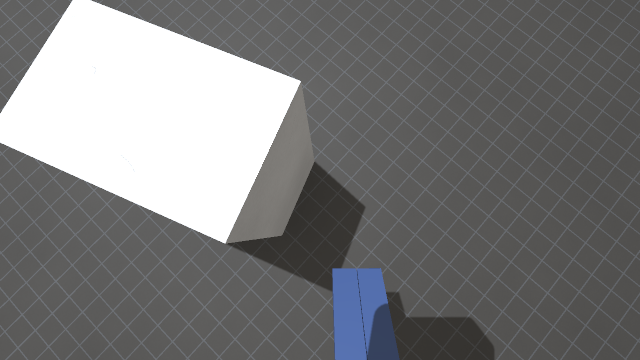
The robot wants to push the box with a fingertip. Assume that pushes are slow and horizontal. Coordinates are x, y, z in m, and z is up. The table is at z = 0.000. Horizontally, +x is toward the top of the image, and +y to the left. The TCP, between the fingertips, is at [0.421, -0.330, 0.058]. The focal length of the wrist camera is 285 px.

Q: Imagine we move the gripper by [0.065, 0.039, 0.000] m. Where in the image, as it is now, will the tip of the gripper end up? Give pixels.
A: [249, 99]

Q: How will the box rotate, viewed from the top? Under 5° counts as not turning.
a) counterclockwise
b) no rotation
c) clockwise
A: a
